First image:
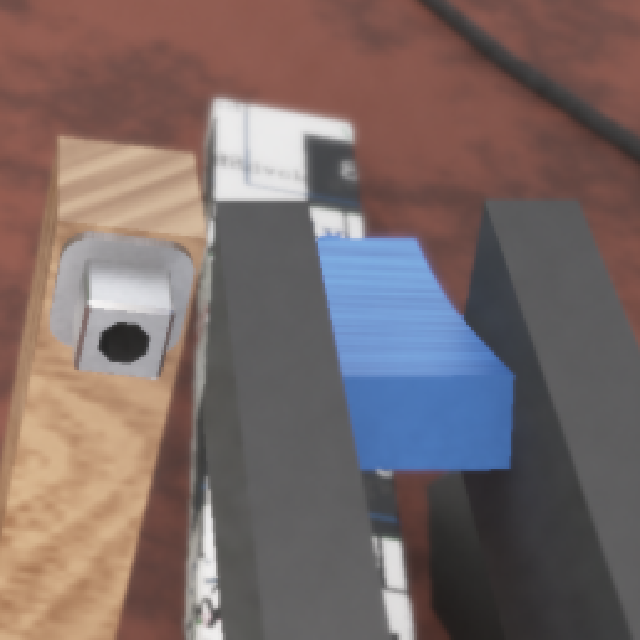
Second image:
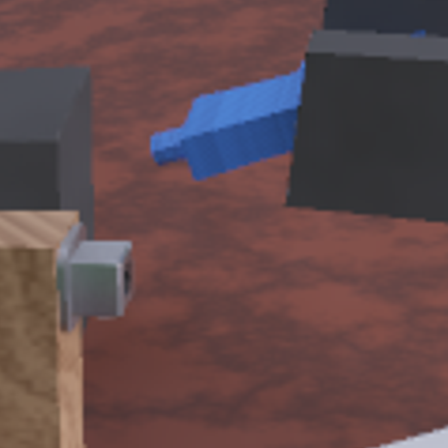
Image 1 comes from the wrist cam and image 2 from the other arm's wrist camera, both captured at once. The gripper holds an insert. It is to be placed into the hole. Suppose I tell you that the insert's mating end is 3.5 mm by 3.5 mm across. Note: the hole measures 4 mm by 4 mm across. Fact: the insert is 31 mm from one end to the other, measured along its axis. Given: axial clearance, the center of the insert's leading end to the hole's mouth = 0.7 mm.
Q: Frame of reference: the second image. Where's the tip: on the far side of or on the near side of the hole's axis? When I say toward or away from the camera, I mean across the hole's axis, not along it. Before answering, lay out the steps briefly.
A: The second image: tip at (155, 150), hole at (127, 279)
The first image: tip at (329, 255), hole at (124, 343)
Let g be the gap along the axis, d the offset away from the second image's camera, and s the offset downward in the second image
s ≈ -15.4 mm
In the second image it looks 2.3 mm out along the axis: 0.98 g + 0.18 d + 0.01 s = 2.3
In the first image it looks 16.3 mm across the axis (right is positive): 0.84 d - 0.54 s = 16.3
Solving: g = 0.8 mm, d = 9.5 mm
Final answer: Far side
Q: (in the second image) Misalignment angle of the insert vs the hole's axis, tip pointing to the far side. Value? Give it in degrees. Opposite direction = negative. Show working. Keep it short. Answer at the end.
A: If it were straight, the insert would be seen about 80° from end-on
It's seen about 72° from end-on
Its tail end leans 80 - 72 = 8° to the near side, so its tip points to the far side
Final answer: +8
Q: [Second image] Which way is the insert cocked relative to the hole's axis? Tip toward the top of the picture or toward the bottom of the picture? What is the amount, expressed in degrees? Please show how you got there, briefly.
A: Tip at (155, 150)
10 mm back along its center line: (238, 127)
If it were straight, that would be at (242, 150)
The difference has a component of 22.4 px toward the top of the picture
At about 8.6 px/mm, that's 22.4 / 8.6 = 2.6 mm
Its tail end leans asin(2.6 / 10) = 15° that way, so its tip points toward the bottom of the picture
Final answer: 15° down
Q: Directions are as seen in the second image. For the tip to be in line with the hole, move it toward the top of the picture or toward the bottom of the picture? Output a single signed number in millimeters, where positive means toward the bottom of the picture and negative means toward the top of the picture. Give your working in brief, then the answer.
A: Tip at (155, 150), hole at (127, 279)
Gap along the axis ≈ 0.7 mm
Pushed straight in, it lands at (150, 150)
Its miss has a component of 129.5 px toward the top of the picture
Scale that way ≈ 8.42 px/mm
Offset = 129.5 / 8.42 = 15.4 mm
Final answer: +15.4
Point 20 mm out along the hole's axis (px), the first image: (136, 528)
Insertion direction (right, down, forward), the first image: [-0.02, -0.45, 0.89]
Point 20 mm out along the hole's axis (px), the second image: (308, 284)
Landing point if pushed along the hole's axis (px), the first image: (328, 250)
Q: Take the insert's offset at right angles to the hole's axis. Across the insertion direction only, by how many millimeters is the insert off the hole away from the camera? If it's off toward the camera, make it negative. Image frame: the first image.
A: -6.0 mm
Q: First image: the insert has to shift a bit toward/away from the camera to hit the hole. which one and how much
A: away, 6.0 mm
